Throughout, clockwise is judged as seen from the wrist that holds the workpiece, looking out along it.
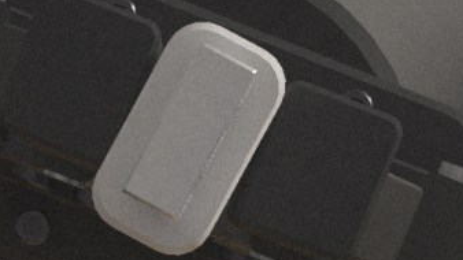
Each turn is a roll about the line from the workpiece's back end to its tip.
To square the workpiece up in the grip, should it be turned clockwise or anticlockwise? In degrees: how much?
7° clockwise

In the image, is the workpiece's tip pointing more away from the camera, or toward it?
toward
